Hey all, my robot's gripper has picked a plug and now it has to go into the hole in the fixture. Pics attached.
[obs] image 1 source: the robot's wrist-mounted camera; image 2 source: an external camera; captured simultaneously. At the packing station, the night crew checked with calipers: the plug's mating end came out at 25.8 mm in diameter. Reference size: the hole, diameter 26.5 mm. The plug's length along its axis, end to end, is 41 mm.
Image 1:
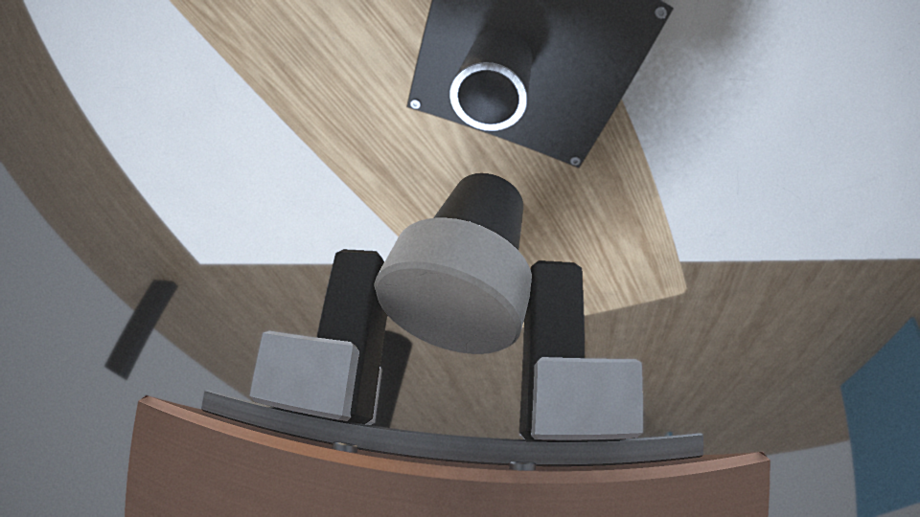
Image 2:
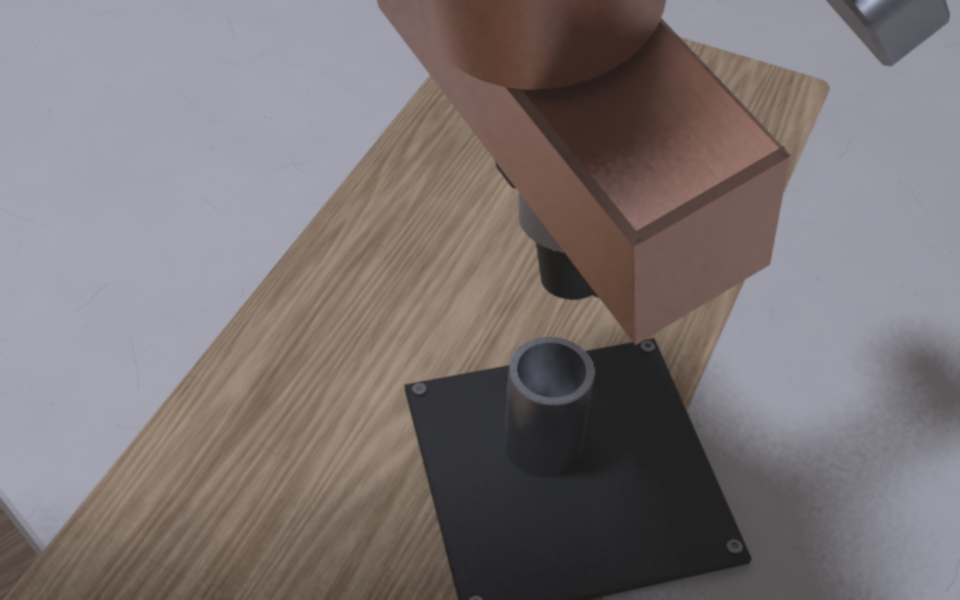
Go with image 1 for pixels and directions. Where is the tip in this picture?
(488, 201)
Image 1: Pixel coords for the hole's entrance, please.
(488, 98)
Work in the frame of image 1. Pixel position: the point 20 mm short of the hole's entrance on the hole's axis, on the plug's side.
(480, 121)
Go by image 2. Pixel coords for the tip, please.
(572, 278)
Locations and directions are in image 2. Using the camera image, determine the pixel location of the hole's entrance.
(551, 369)
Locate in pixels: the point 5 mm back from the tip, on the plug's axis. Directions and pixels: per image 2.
(572, 267)
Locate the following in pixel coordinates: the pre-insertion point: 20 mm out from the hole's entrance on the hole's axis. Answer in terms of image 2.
(555, 336)
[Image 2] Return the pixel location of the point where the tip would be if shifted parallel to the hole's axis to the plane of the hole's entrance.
(558, 388)
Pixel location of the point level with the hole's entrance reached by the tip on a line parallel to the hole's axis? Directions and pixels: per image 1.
(508, 105)
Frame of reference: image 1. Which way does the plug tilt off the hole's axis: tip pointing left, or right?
Right
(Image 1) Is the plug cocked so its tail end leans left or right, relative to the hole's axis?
Left
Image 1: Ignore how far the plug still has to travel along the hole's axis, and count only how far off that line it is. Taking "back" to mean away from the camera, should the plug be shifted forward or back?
forward
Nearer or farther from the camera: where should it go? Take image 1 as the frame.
nearer
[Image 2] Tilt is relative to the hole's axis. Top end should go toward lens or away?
toward
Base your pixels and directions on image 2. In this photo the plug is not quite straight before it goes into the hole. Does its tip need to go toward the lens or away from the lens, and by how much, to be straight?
Away from the lens, 5.0°
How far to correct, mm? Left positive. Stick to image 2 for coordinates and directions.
3.5 mm
